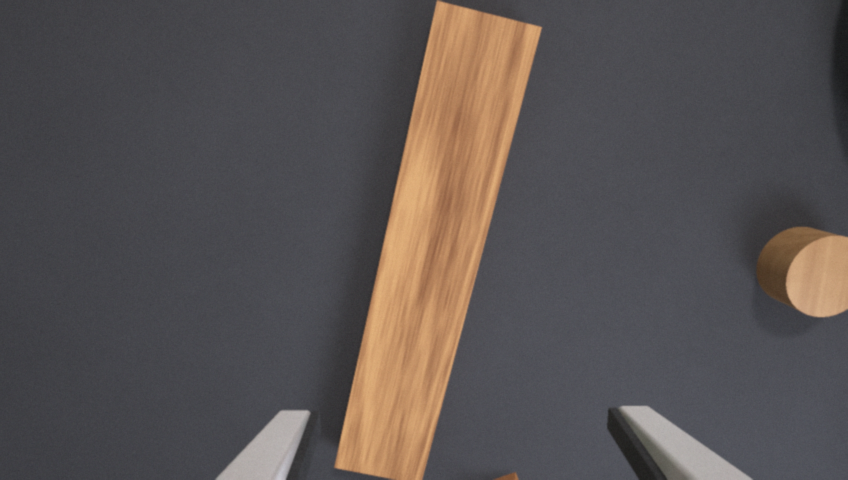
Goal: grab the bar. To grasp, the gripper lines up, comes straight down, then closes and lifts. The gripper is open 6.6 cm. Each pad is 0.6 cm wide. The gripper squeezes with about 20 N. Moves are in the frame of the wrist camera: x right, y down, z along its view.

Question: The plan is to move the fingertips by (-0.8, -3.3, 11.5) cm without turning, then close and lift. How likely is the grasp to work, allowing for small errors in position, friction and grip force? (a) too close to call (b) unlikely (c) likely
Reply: c

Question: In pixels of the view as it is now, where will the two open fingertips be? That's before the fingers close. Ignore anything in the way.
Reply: (355, 258) and (499, 257)
